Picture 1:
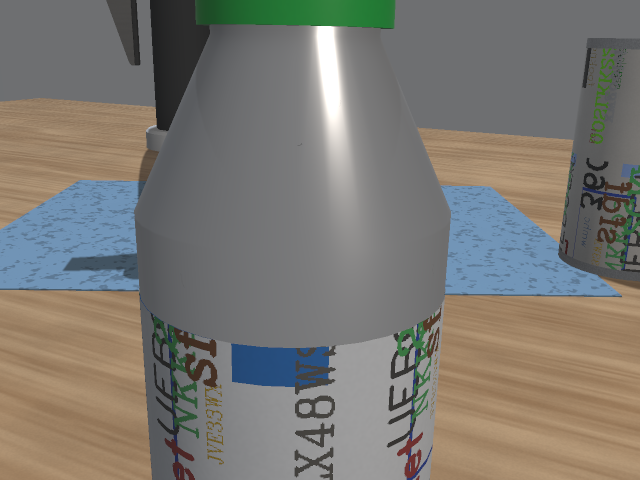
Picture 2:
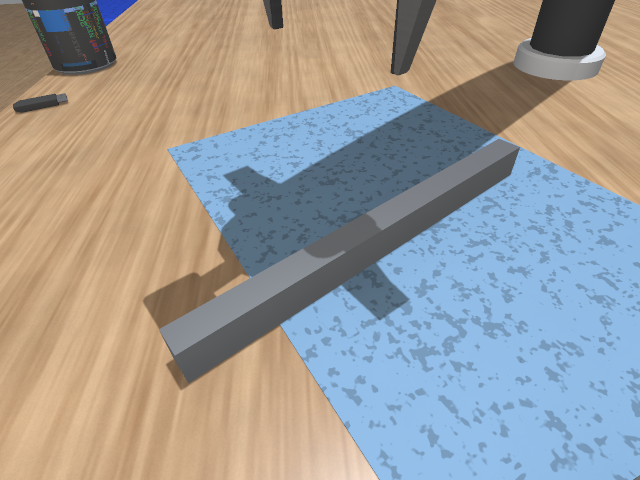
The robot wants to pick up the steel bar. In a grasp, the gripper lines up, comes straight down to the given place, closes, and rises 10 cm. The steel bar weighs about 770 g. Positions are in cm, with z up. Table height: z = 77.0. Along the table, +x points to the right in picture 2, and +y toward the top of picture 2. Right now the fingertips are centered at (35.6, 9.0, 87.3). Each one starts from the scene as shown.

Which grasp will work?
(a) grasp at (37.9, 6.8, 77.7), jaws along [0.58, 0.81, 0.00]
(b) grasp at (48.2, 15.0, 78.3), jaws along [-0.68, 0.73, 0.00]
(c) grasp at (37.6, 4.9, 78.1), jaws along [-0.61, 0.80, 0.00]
(c)

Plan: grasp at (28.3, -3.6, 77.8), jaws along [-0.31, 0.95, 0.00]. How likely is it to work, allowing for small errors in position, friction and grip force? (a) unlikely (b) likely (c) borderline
a

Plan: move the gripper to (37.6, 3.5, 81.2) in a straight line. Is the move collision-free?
Yes
